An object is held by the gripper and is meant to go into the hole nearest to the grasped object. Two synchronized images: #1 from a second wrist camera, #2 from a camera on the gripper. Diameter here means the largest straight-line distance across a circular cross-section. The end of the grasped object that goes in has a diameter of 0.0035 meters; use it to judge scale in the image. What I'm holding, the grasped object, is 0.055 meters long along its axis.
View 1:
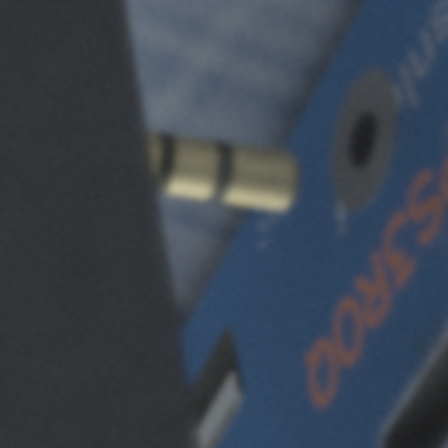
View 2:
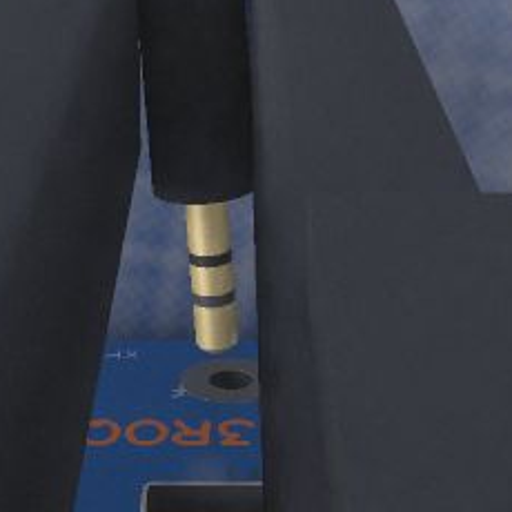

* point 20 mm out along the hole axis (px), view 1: [50, 74]
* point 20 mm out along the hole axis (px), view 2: [231, 158]
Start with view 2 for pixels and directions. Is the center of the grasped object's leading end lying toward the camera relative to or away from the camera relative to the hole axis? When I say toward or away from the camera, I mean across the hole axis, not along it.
toward
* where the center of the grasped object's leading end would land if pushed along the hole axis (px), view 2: [217, 400]
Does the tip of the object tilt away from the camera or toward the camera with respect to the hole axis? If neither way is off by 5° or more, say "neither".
neither
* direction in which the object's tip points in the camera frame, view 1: [0.98, 0.16, 0.11]
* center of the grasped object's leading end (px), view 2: [217, 346]
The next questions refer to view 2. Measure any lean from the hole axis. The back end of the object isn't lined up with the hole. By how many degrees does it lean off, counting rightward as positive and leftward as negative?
-4°
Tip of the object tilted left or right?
Right
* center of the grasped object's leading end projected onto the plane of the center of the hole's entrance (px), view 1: [368, 197]
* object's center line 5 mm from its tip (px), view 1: [211, 169]
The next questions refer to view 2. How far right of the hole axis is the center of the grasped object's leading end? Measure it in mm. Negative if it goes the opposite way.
-1.1
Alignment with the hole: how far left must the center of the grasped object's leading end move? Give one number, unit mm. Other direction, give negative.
-1.1
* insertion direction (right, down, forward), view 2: [0.00, 0.98, 0.21]
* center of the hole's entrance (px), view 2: [231, 380]
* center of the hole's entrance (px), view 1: [363, 139]
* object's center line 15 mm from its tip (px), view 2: [204, 175]
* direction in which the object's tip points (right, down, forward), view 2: [0.07, 0.98, 0.21]
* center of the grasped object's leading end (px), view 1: [292, 181]
